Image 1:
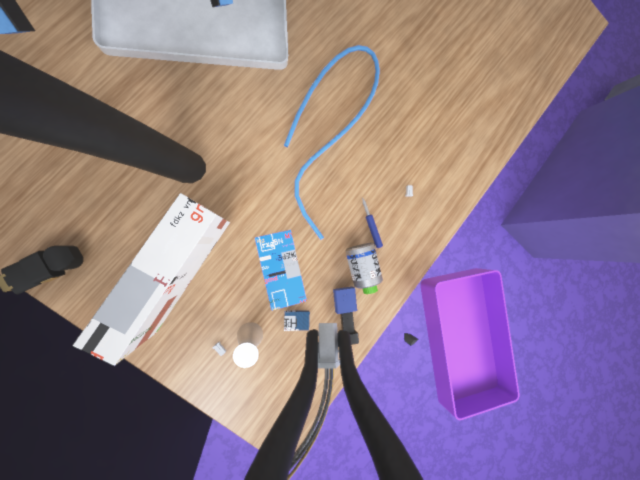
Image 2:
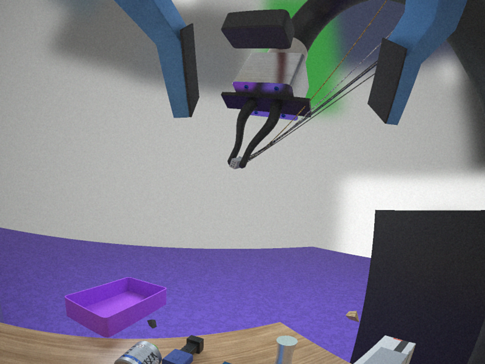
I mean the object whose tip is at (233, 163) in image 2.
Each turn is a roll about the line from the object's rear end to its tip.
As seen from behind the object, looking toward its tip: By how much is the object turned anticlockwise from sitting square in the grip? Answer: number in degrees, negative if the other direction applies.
+14.3
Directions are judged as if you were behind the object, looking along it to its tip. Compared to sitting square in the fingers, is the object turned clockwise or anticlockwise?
Anticlockwise
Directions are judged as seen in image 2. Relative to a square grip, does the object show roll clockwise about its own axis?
Yes
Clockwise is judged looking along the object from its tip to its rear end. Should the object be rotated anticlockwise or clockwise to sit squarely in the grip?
Anticlockwise
